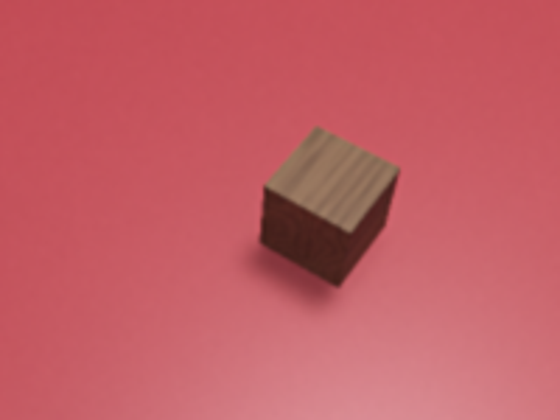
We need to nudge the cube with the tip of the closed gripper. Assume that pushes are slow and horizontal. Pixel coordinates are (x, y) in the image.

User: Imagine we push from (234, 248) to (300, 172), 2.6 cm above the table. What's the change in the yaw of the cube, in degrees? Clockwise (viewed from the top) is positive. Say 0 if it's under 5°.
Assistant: 48
